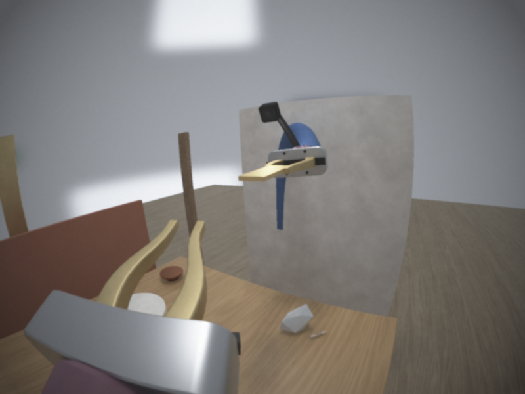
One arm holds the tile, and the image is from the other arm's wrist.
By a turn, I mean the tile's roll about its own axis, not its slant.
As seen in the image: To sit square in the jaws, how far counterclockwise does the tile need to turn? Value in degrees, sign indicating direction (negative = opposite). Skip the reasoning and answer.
5.0

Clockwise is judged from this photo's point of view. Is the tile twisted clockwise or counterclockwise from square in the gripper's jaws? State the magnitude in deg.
Clockwise, 5.0°
